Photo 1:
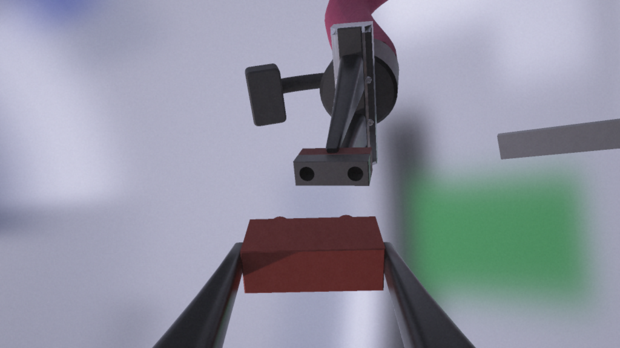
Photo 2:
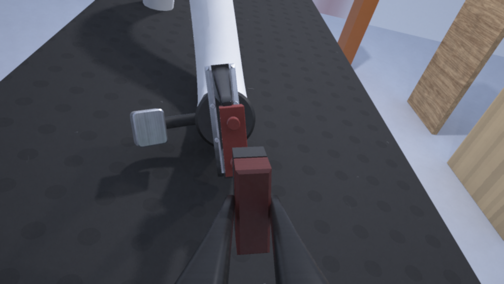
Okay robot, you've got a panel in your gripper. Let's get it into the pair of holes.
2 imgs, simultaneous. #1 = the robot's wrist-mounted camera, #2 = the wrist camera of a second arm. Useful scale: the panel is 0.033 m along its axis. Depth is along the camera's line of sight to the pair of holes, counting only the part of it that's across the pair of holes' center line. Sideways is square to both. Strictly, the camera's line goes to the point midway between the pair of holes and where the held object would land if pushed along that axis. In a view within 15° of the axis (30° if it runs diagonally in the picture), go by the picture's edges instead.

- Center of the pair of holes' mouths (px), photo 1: (330, 173)
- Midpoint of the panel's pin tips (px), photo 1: (313, 223)
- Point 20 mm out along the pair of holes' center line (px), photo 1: (323, 189)
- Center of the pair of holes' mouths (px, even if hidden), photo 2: (247, 186)
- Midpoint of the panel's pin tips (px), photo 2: (235, 144)
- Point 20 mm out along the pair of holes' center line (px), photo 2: (244, 167)
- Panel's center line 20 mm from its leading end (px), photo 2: (233, 139)
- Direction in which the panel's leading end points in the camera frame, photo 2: [0.10, 0.17, -0.98]
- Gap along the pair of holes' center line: 58.6 mm
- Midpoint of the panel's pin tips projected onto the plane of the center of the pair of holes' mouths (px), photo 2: (243, 191)
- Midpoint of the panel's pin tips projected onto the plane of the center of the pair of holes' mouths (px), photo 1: (335, 170)

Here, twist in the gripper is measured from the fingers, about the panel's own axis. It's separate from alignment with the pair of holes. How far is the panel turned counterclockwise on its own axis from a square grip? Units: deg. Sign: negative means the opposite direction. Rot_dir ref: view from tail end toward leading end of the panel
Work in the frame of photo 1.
1.4

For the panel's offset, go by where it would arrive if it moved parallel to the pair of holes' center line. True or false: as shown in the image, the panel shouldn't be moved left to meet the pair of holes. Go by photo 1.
False

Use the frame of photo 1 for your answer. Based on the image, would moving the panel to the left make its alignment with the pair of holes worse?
No

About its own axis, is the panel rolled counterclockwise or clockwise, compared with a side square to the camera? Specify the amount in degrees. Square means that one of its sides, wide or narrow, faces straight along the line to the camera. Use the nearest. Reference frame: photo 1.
1.3 deg counterclockwise

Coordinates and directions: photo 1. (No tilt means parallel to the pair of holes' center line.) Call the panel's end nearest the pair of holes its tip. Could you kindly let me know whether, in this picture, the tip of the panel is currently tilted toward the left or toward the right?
The tip is tilted toward the left.

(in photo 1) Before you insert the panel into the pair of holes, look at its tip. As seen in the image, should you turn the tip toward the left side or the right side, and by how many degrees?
The right side, 10.7 degrees

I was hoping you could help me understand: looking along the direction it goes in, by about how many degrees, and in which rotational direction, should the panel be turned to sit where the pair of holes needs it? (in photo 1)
3.2° counterclockwise

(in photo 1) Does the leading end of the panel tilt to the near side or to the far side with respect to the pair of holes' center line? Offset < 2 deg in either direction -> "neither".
Far side

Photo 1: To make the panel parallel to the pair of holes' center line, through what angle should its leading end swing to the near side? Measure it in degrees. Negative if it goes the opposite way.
5.1

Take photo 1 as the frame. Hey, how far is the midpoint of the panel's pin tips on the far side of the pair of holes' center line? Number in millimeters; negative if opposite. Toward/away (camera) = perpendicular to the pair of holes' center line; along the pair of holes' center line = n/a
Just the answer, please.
-3.0

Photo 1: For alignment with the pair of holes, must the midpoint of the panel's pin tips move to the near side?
No

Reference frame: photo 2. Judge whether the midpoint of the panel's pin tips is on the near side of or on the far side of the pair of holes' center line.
Far side
